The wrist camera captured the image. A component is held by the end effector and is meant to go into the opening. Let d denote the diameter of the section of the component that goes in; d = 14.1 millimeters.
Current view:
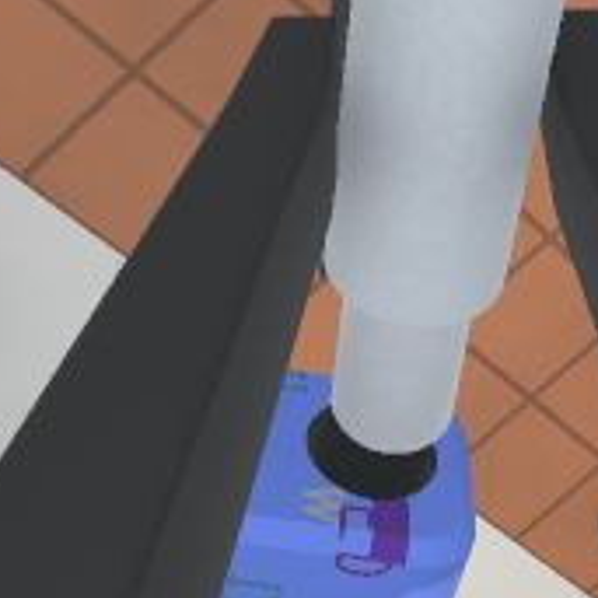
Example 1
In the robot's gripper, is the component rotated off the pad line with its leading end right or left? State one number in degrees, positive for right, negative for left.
-9

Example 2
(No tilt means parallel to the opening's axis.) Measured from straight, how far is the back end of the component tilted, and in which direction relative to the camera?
7°, toward the camera

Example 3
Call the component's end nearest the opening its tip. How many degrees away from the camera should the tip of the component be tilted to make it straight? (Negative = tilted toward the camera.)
-7°

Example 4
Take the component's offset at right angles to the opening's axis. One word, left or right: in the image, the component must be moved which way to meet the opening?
left

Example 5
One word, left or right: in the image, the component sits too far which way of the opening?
right

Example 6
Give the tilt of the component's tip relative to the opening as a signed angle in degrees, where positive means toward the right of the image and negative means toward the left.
+5°
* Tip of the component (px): (391, 406)
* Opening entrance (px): (372, 447)
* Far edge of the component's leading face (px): (403, 364)
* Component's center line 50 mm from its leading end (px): (451, 36)
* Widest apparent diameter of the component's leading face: 116 px
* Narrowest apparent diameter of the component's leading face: 89 px
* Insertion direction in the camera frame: [-0.24, 0.88, 0.41]
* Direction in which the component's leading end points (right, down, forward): [-0.13, 0.85, 0.51]
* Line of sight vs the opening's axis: 47 deg
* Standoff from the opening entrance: 0.0074 m
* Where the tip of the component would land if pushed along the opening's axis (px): (377, 454)
